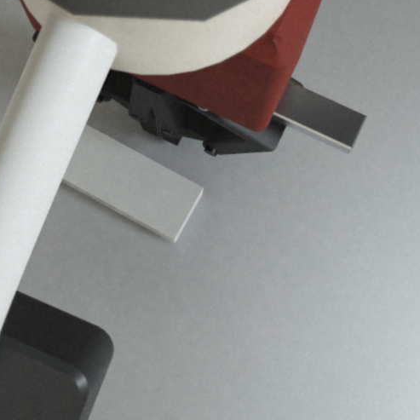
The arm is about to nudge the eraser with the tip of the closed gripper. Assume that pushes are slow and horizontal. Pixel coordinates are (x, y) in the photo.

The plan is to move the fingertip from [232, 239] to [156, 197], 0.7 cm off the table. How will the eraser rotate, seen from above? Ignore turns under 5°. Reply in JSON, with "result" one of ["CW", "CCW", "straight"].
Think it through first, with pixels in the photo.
In the photo, it goes mostly left.
The center of mass is at [124, 180].
The push's line passes through the center of mass.
Pushing left, through the center of mass, slides it with almost no turn.
Answer: {"result": "straight"}
